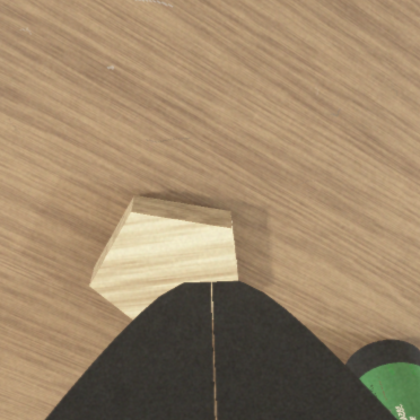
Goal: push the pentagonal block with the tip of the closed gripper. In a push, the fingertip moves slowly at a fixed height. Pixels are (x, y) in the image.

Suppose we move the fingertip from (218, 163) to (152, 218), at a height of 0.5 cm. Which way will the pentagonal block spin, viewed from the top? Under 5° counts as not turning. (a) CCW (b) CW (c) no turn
a
